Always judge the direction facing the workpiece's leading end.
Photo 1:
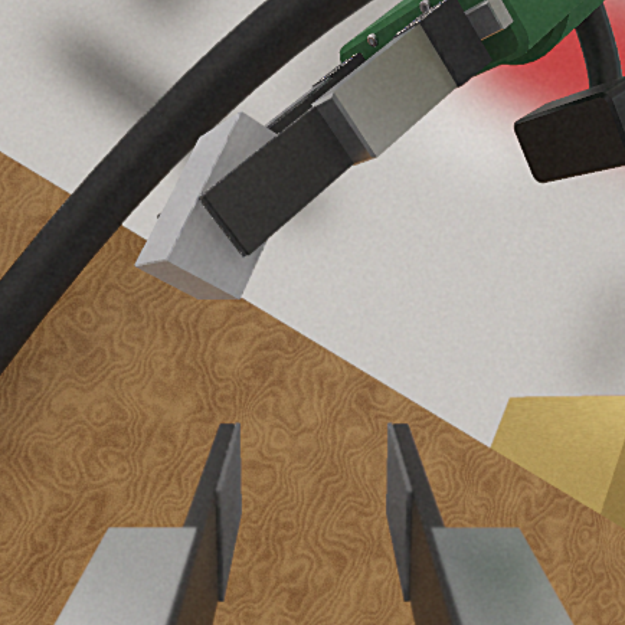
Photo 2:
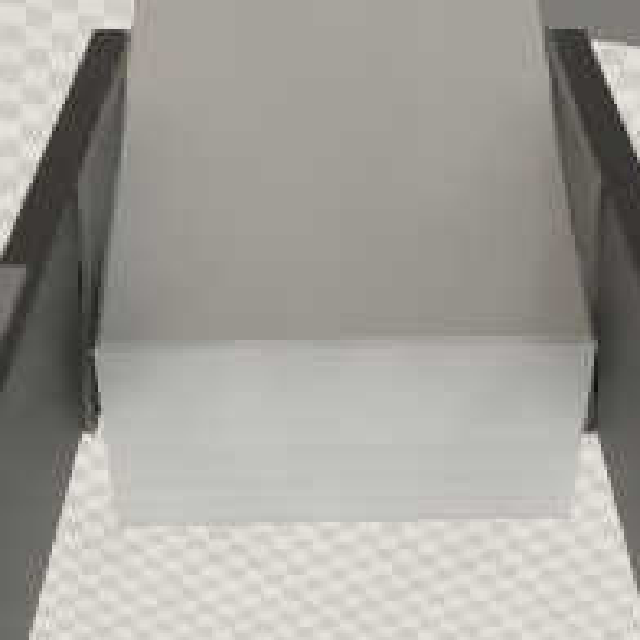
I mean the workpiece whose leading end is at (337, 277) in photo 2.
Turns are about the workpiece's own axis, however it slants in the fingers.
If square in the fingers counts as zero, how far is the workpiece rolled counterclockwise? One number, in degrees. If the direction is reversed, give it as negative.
-1.3

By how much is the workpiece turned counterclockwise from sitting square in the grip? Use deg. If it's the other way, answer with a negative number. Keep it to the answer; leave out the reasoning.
-1.3
